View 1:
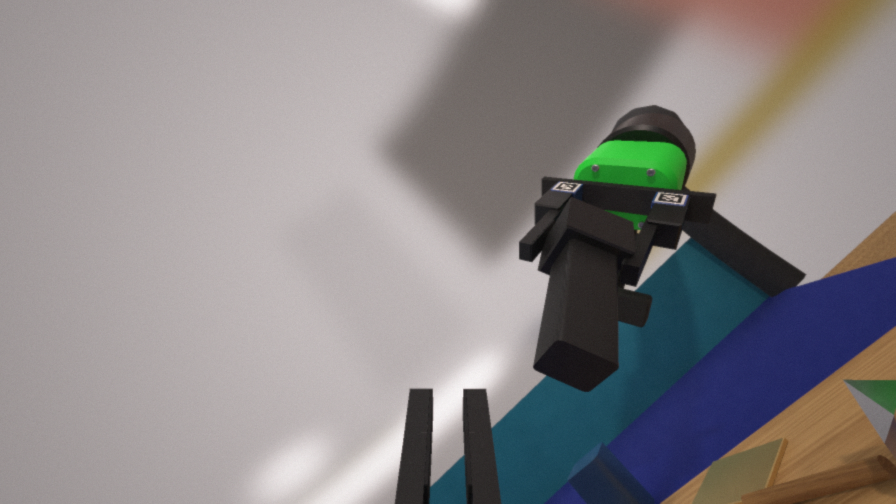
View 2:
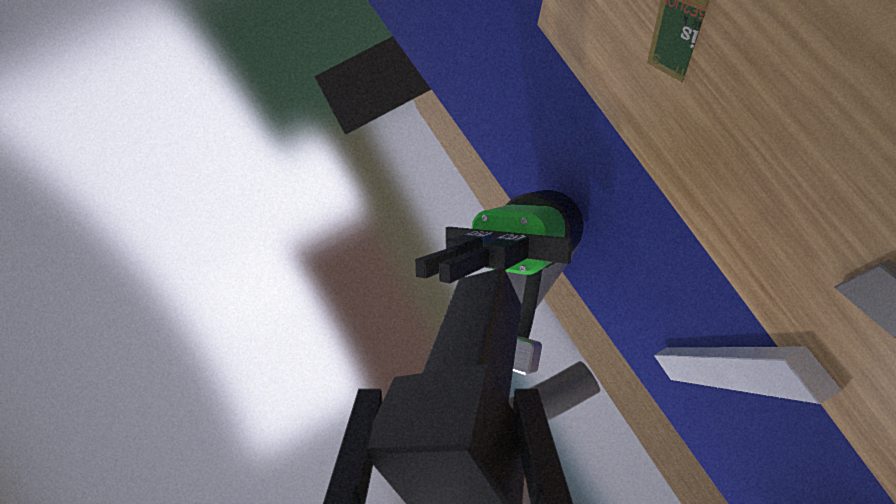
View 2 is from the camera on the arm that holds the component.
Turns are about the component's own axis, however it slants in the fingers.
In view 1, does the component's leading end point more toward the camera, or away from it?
Toward

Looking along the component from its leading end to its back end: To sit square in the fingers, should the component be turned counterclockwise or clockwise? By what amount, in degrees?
26.5° counterclockwise
